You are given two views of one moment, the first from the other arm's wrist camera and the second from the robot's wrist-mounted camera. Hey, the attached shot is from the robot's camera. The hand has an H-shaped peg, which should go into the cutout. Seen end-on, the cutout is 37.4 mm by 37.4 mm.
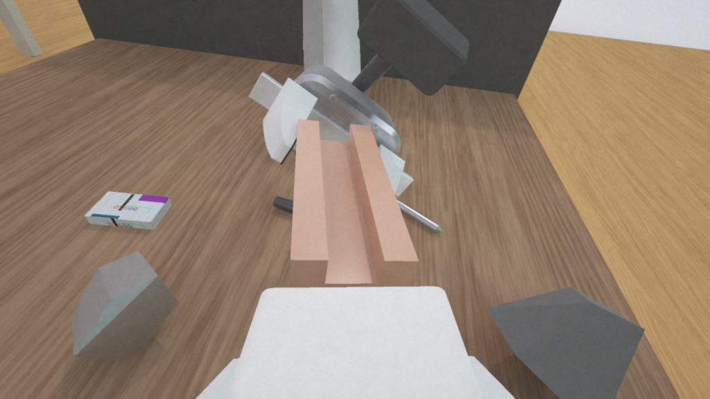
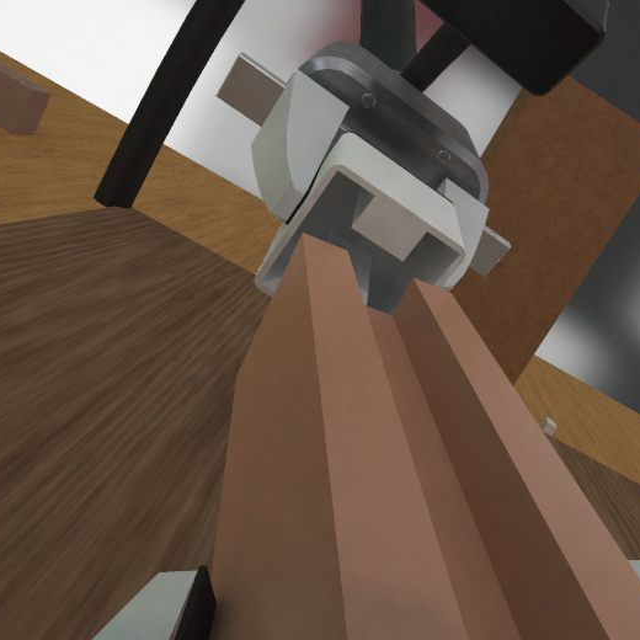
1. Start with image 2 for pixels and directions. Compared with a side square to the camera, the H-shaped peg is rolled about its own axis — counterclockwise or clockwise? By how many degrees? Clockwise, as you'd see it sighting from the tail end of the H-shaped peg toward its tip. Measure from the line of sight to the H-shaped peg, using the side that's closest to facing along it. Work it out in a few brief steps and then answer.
Across its tip, its midline runs from (268, 306) to (415, 357)
Square to the camera, that would run from (264, 351) to (423, 315)
So it's rolled about 36° clockwise
Answer: 36 deg clockwise

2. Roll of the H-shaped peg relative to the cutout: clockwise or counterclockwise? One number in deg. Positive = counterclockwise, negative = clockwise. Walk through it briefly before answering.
Across its tip, its midline runs from (268, 306) to (415, 357)
Matched to the cutout, that would run from (273, 296) to (409, 366)
So it's rolled about 8° counterclockwise
Answer: 8

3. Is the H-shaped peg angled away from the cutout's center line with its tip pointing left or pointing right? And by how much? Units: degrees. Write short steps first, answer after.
Tip at (345, 333)
50 mm back along its center line: (380, 491)
If it were straight, that would be at (317, 516)
The difference has a component of 57.8 px right
At about 6.65 px/mm, that's 57.8 / 6.65 = 8.7 mm
Its tail end leans asin(8.7 / 50) = 10° that way, so its tip points left
Answer: 10 deg left

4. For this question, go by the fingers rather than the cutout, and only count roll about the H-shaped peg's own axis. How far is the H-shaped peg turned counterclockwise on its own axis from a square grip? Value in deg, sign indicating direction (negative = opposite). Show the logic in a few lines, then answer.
Across its tip, its midline runs from (268, 306) to (415, 357)
Square in the fingers, that would run from (262, 342) to (424, 325)
So it's rolled about 28° clockwise
Answer: -28

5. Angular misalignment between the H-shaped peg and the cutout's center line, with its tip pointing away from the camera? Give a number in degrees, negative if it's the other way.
6

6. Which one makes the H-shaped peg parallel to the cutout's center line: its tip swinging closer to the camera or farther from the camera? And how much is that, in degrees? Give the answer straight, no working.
6 deg closer

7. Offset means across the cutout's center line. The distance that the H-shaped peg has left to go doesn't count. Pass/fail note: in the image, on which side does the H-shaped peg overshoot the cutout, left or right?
Left

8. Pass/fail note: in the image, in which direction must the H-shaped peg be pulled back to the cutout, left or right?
Right

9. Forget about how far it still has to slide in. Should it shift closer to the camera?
Yes

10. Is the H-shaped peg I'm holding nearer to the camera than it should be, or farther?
It's farther than it should be.
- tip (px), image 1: (348, 299)
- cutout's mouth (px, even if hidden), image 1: (353, 348)
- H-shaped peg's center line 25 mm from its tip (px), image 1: (341, 242)
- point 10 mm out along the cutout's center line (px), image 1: (353, 316)
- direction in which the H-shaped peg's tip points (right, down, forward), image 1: [0.12, 0.62, -0.78]
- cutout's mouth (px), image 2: (359, 268)
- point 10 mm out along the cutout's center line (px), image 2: (356, 287)
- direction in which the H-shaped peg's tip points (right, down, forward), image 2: [-0.22, -0.40, 0.89]
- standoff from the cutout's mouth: 21.9 mm
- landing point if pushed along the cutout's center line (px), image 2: (352, 287)
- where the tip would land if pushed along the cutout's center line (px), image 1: (347, 363)
